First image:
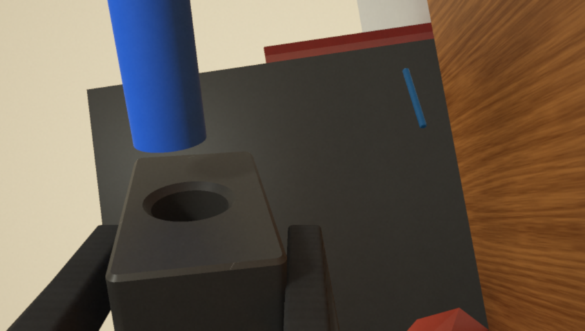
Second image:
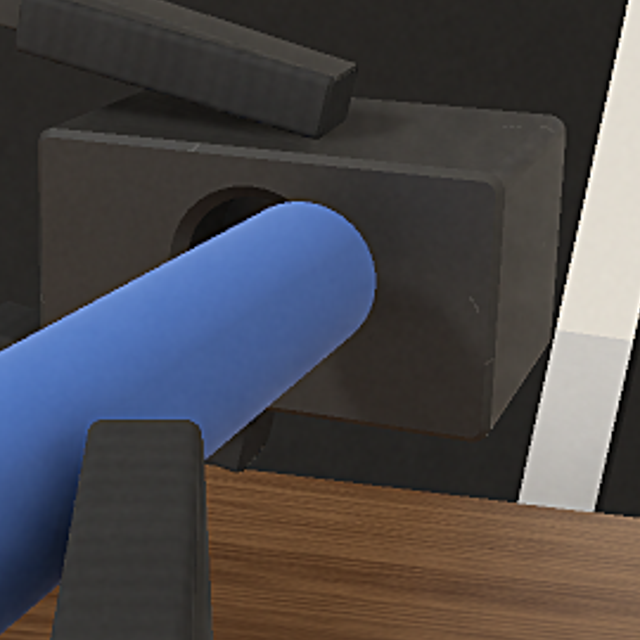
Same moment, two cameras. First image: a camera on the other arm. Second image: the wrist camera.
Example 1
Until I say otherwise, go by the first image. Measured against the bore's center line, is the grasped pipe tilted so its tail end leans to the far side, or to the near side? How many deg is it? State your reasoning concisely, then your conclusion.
Leading end at [170, 140]
20 mm back along its center line: [157, 50]
If it were straight, that would be at [162, 50]
The difference has a component of 0.3 px to the far side
At about 0.78 px/mm, that's 0.3 / 0.78 = 0.4 mm
Its tail end leans asin(0.4 / 20) = 1° that way, so its leading end points to the near side
So: far side, 1°
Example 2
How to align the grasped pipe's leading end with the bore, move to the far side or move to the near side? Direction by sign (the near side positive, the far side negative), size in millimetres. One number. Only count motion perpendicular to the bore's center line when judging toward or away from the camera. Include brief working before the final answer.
The first image: leading end at [170, 140], bore at [189, 199]
The second image: leading end at [302, 276], bore at [249, 271]
Let g be the gap along the axis, d the offset away from the first image's camera, and s the offset to the right in the first image
s ≈ -3.0 mm
In the first image it looks 13.8 mm out along the axis: 0.9 g + 0.43 d + 0.01 s = 13.8
In the second image it looks -4.1 mm out along the axis: 0.44 g - 0.71 d + 0.55 s = -4.1
Solving: g = 10.6 mm, d = 10.0 mm
So: 10.0
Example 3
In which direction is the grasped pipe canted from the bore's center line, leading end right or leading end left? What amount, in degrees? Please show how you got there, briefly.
Leading end at [170, 140]
20 mm back along its center line: [157, 50]
If it were straight, that would be at [162, 50]
The difference has a component of 5.2 px left
At about 4.93 px/mm, that's 5.2 / 4.93 = 1.1 mm
Its tail end leans asin(1.1 / 20) = 3° that way, so its leading end points right
So: right, 3°
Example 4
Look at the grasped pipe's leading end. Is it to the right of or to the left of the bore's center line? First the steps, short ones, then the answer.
Leading end at [170, 140], bore at [189, 199]
Gap along the axis ≈ 10.5 mm
Pushed straight in, it lands at [174, 182]
Its miss has a component of 13.7 px left
Scale that way ≈ 4.57 px/mm
Offset = 13.7 / 4.57 = 3.0 mm
So: left
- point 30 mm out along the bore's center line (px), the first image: [178, 60]
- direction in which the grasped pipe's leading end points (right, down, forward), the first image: [0.05, 0.92, 0.38]
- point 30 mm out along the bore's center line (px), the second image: [140, 351]
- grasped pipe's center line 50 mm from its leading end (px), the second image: [103, 412]
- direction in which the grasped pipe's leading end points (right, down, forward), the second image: [0.34, -0.21, 0.92]
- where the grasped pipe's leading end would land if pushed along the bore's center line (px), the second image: [333, 252]
